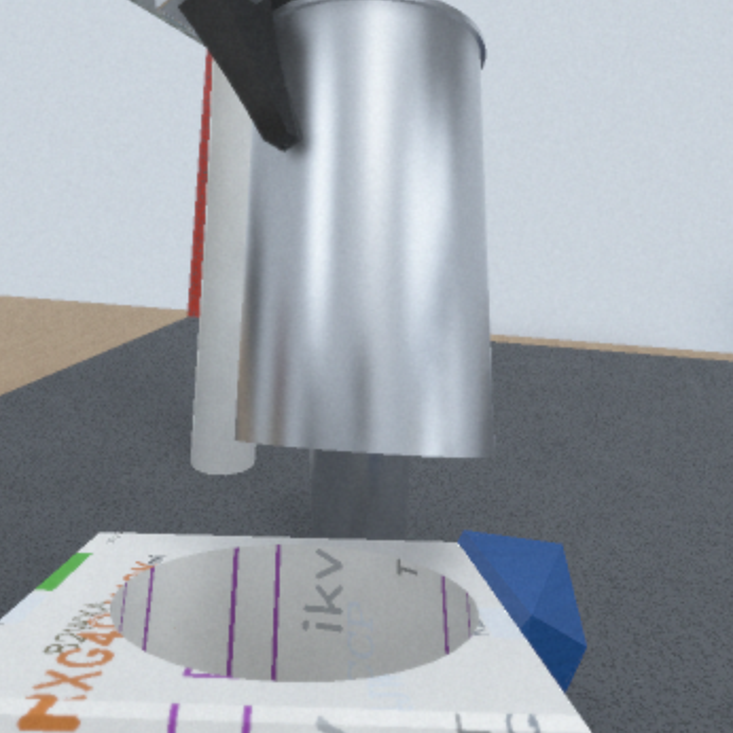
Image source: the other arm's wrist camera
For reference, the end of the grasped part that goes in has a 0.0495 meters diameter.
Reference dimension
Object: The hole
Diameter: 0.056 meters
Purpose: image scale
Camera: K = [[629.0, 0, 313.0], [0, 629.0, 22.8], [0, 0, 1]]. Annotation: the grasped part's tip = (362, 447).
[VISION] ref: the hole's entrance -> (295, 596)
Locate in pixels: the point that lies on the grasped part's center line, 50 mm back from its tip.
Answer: (364, 191)

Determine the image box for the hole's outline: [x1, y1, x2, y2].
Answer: [110, 544, 478, 682]

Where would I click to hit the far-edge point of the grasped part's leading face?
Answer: (357, 443)

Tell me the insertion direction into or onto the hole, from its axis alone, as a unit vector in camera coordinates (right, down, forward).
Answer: [-0.02, 0.89, -0.45]

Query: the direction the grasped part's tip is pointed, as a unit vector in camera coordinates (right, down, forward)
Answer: [-0.05, 0.84, -0.53]

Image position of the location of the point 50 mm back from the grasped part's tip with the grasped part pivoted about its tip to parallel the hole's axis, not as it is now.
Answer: (359, 186)

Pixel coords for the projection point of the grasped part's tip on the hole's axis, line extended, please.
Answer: (298, 460)

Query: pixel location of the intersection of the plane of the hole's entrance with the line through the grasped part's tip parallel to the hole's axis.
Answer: (363, 563)

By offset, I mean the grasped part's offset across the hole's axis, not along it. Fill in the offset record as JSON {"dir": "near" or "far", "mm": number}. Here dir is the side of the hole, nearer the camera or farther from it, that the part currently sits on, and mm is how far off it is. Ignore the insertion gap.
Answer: {"dir": "far", "mm": 17.5}

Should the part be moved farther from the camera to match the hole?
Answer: No

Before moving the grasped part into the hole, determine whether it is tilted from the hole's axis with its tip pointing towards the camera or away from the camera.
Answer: Towards

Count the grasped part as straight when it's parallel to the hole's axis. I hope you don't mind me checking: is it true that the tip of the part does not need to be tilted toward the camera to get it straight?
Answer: Yes

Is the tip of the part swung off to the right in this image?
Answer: No.
